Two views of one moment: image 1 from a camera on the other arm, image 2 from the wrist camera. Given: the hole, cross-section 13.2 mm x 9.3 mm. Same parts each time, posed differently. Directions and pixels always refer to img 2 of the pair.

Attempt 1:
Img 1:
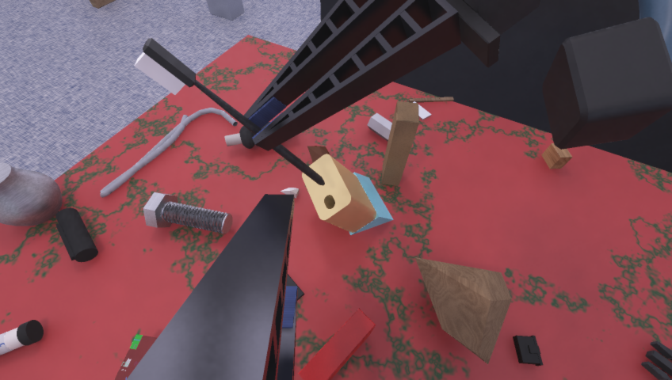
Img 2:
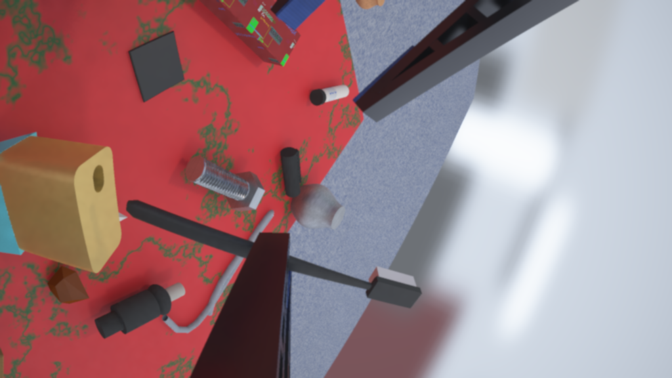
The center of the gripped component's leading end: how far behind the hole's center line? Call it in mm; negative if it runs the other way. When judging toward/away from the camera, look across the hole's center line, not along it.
-5.5

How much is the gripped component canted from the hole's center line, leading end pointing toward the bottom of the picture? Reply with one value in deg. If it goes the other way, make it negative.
-10.0

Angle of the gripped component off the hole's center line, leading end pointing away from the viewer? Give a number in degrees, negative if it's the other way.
-7.4
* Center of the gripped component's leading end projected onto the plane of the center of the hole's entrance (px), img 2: [89, 197]

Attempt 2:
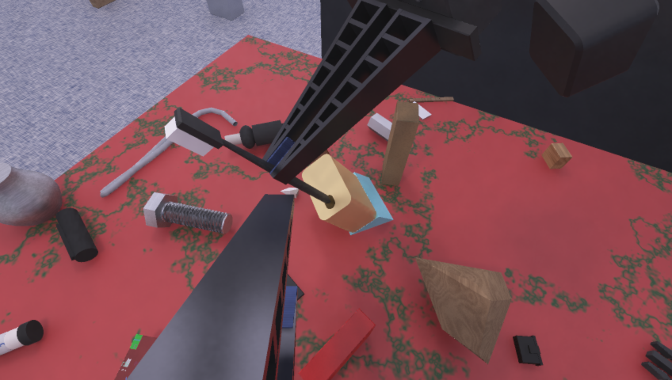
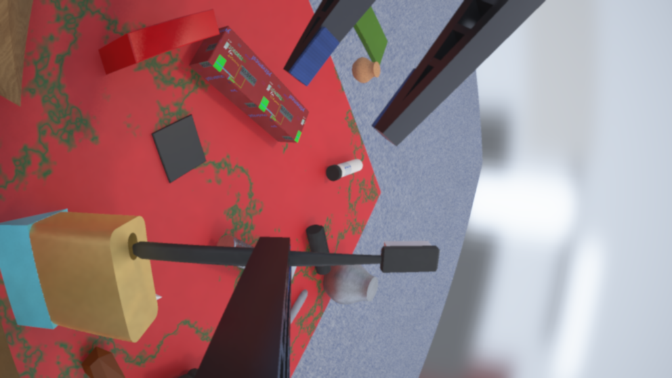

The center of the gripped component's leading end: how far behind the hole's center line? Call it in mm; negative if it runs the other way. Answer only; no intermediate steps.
0.6

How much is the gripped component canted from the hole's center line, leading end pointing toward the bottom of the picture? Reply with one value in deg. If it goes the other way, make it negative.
-0.1

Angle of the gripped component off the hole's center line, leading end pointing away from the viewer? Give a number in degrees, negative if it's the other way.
0.1
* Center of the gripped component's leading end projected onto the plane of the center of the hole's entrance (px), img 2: [133, 249]

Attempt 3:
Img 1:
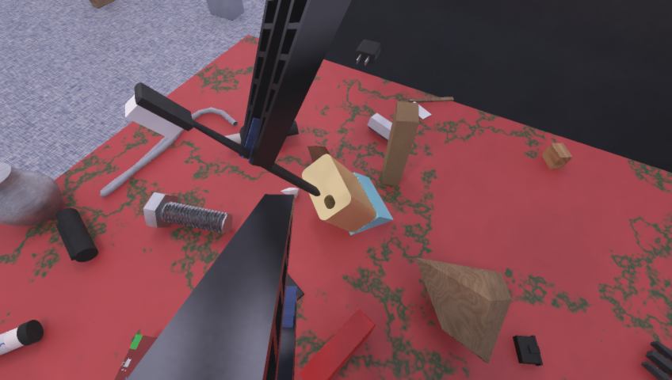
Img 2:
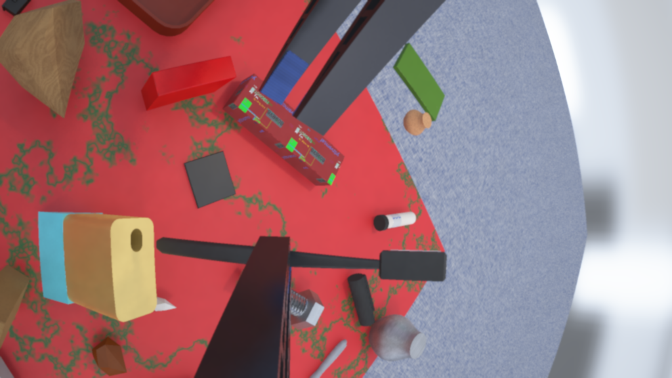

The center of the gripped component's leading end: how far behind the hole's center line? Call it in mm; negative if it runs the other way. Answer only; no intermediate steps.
-1.9

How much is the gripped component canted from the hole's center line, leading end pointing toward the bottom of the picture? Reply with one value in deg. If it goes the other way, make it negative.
0.0

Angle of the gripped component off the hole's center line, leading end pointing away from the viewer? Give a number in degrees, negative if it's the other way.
0.1
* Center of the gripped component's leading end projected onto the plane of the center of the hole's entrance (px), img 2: [134, 241]

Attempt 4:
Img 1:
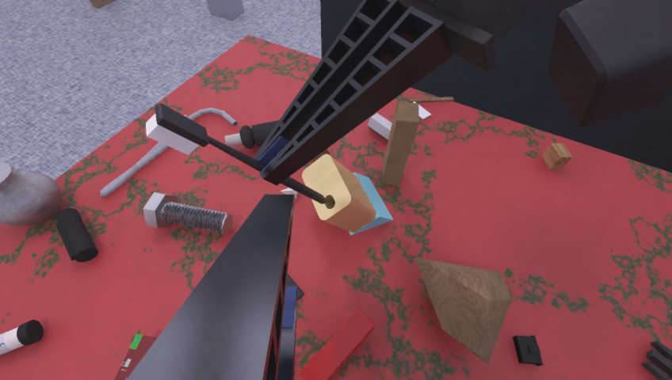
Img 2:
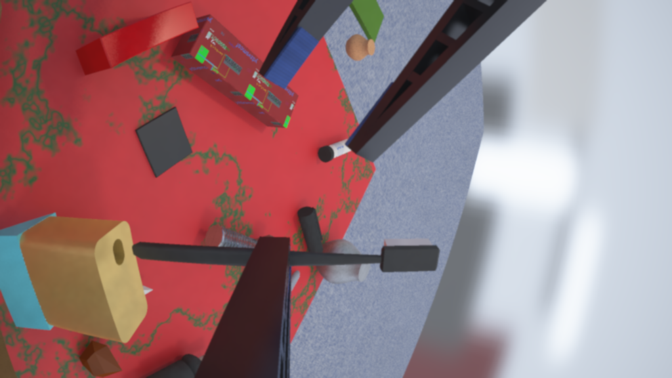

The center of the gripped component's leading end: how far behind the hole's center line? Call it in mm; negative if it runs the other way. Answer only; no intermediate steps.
-0.7

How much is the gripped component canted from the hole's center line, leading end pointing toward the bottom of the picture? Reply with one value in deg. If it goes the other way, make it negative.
0.1

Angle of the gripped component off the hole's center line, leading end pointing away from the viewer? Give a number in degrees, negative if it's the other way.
-0.1
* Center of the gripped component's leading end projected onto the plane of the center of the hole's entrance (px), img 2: [118, 248]

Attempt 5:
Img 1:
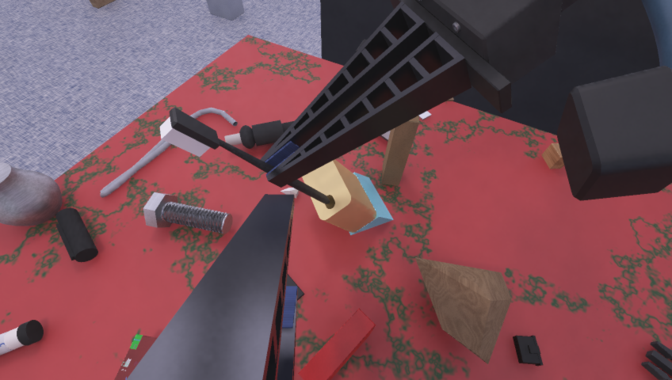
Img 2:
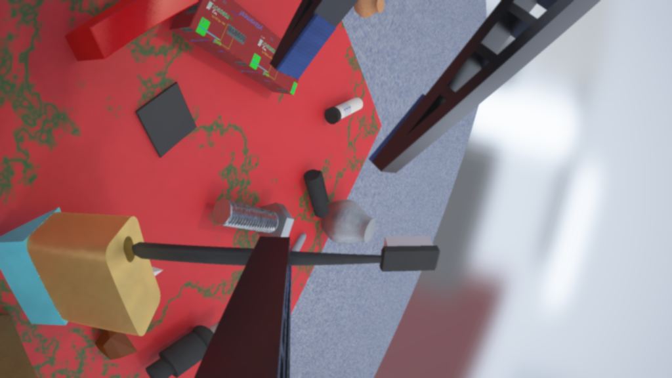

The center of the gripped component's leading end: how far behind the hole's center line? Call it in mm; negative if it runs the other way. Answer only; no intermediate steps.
0.0

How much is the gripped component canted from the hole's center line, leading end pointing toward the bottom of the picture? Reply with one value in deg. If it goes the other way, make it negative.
0.0

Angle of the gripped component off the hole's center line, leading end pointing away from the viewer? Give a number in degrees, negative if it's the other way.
0.0
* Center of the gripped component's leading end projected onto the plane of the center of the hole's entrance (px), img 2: [129, 249]
